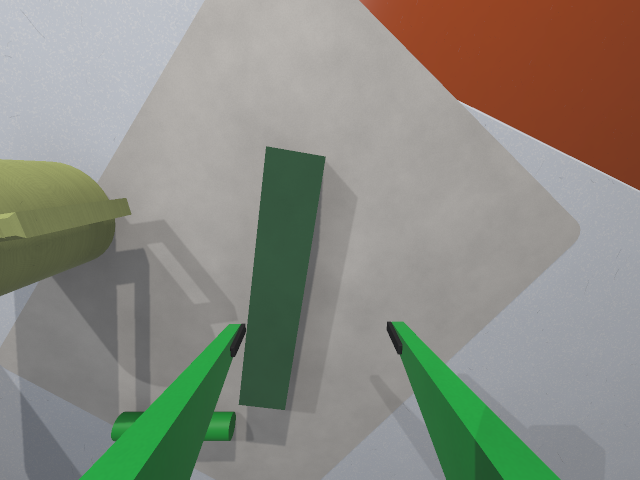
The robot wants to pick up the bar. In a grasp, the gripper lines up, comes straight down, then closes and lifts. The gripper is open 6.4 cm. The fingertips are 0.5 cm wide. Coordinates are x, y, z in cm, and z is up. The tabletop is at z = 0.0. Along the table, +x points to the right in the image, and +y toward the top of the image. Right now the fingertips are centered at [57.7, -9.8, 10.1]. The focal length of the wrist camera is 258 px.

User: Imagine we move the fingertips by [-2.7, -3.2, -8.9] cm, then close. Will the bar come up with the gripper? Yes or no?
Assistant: Yes
